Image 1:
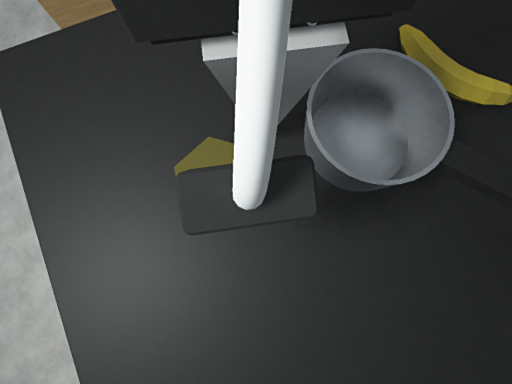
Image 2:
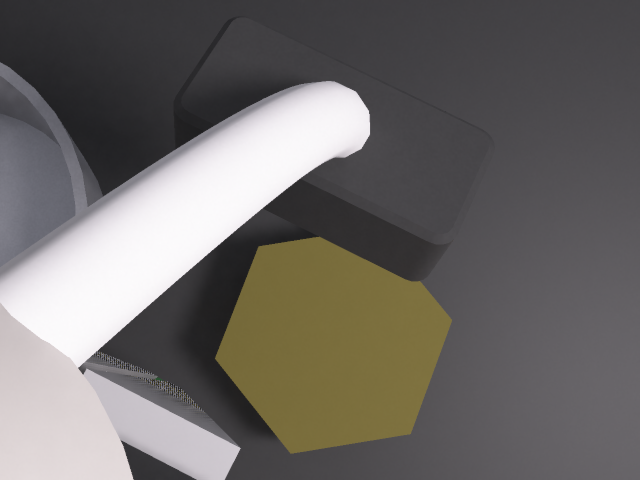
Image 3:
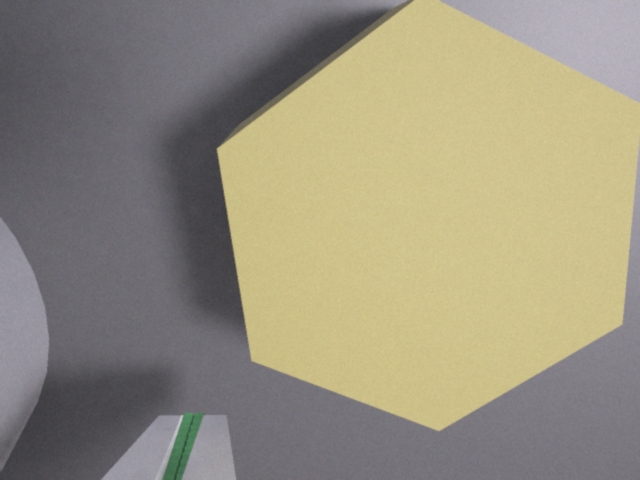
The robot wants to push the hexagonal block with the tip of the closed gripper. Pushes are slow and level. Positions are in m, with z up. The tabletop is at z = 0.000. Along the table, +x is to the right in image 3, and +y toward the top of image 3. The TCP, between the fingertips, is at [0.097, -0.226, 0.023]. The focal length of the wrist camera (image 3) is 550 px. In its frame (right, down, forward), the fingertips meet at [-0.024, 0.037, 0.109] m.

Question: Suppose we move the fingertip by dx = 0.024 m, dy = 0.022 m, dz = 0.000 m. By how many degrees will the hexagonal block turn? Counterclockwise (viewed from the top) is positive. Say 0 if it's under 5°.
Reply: 0

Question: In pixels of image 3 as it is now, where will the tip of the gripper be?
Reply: [316, 328]

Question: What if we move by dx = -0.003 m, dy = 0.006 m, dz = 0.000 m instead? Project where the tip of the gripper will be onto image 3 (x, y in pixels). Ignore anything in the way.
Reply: [176, 401]
